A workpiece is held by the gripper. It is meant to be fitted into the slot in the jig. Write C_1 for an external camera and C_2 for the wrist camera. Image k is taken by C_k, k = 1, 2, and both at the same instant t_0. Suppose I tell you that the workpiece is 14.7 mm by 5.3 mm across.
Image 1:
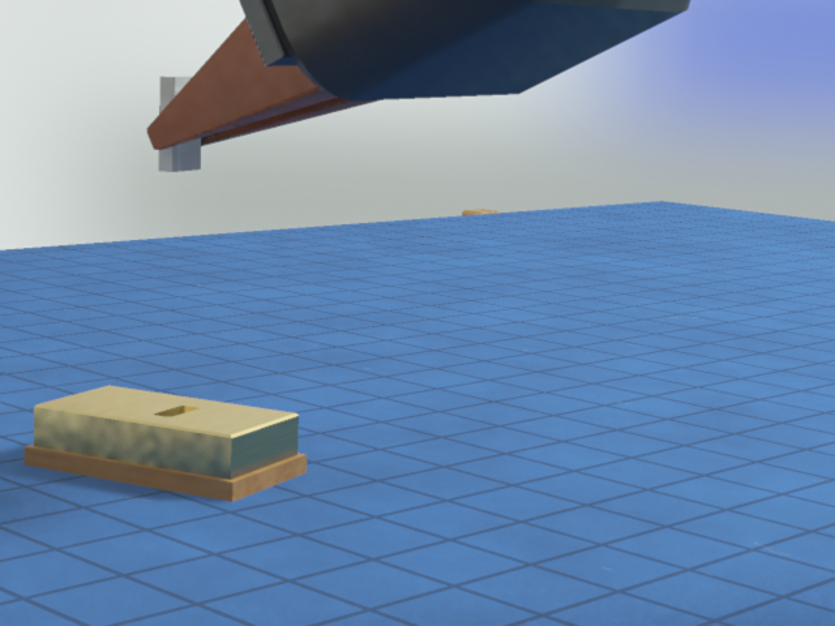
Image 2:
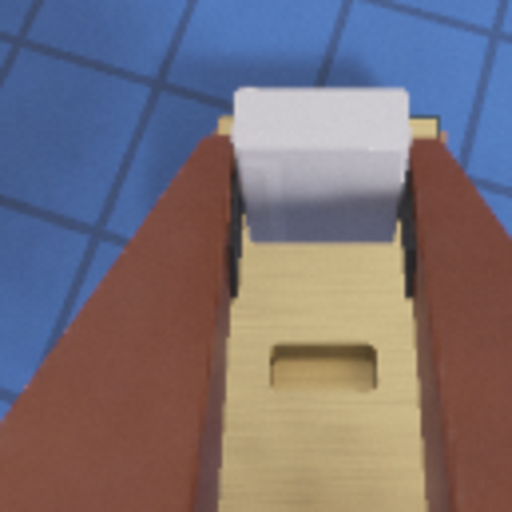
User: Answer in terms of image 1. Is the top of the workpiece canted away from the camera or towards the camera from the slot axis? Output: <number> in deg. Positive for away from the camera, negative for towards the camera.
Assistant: 0
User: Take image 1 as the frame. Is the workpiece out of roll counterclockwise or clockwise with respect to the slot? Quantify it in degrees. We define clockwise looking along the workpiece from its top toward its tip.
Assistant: 0°
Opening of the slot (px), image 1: (176, 411)
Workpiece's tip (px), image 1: (179, 170)
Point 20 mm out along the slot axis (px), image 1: (177, 344)
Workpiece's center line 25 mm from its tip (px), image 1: (181, 83)
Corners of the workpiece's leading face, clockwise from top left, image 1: (157, 171), (186, 168), (201, 169), (172, 172)
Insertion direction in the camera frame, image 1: [-0.04, 0.99, 0.16]
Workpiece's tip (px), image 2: (321, 217)
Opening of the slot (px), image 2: (323, 367)
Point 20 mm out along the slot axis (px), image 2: (323, 336)
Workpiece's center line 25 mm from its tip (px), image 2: (321, 127)
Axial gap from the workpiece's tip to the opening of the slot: 71.5 mm
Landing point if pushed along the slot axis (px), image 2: (323, 366)
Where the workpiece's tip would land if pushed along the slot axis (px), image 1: (176, 411)
